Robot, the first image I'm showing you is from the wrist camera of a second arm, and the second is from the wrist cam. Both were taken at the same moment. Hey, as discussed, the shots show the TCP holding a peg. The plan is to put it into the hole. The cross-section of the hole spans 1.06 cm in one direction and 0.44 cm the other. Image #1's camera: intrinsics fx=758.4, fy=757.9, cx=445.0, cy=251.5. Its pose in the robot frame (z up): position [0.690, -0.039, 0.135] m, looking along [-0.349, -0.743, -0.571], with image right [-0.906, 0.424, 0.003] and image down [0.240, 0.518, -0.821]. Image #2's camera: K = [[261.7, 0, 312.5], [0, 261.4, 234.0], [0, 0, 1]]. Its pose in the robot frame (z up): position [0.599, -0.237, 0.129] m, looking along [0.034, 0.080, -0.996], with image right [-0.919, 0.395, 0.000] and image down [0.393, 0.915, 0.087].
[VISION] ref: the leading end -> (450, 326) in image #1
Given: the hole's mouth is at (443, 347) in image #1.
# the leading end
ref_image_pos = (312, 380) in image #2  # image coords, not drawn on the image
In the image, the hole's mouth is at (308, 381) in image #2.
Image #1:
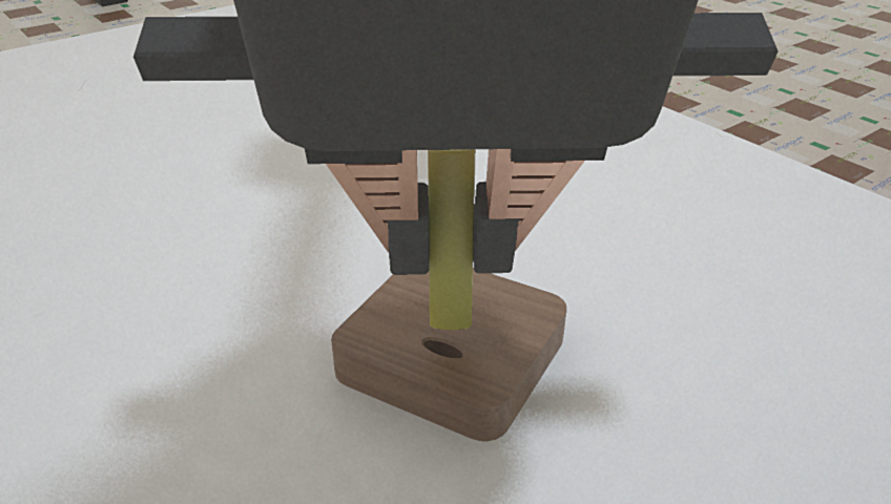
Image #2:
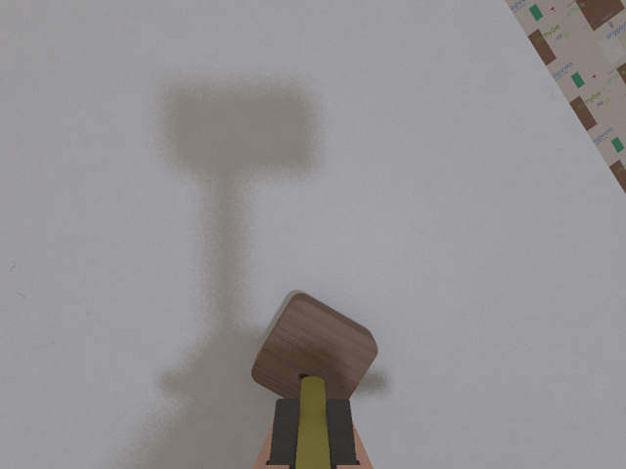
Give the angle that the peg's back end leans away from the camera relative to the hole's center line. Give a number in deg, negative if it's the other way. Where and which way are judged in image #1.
4
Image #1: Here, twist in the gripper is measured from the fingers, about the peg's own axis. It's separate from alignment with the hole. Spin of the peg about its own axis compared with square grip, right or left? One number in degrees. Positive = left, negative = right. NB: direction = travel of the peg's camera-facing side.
3
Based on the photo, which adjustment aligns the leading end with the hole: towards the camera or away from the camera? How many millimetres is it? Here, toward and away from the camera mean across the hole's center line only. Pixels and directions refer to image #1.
Towards, 3 mm
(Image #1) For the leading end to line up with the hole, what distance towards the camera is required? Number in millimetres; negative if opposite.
3
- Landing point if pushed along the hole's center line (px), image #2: (312, 374)
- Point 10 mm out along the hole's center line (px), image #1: (443, 315)
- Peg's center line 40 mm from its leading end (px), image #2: (313, 456)
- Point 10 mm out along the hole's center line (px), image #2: (308, 395)
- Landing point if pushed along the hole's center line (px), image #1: (450, 338)
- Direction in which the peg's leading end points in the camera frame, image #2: [0.00, -0.02, 1.00]
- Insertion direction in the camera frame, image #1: [0.00, 0.82, 0.57]
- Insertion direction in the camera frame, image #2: [0.00, -0.09, 1.00]
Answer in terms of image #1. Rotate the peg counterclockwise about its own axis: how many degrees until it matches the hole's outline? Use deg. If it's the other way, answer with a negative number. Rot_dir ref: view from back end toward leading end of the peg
-28
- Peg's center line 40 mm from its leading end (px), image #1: (451, 176)
